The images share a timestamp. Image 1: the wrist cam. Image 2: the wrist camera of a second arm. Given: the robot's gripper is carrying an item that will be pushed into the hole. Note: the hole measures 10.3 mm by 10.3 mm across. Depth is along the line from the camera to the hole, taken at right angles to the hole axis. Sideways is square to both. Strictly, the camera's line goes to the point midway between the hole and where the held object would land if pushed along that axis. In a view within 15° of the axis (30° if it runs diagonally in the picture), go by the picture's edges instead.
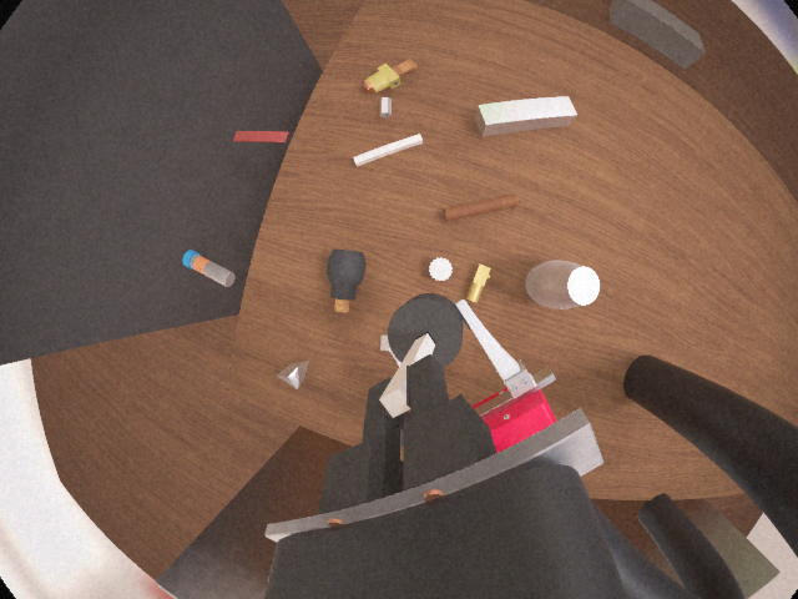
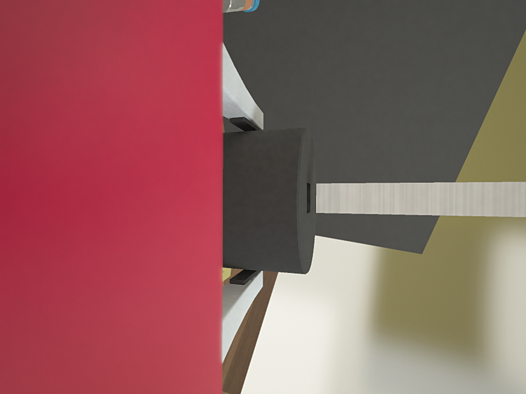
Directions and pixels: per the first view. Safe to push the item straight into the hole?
Yes. It's lined up and straight, so slide it straight in.
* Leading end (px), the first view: (425, 342)
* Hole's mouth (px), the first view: (425, 341)
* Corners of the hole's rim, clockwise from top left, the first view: (415, 339), (428, 331), (436, 343), (423, 351)
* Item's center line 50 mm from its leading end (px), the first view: (412, 370)
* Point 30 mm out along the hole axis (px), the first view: (419, 355)
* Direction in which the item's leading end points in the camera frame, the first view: [0.20, -0.16, 0.97]
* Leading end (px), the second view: (317, 198)
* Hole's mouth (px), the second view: (308, 197)
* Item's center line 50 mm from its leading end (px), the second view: (490, 199)
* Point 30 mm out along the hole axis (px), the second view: (404, 198)
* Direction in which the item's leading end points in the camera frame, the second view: [-0.96, -0.01, 0.28]
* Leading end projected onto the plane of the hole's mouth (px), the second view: (308, 197)
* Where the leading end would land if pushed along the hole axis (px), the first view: (425, 341)
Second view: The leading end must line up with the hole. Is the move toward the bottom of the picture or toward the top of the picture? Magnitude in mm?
0.0 mm
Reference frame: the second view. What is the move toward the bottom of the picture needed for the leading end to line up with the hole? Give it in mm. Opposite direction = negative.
0.0
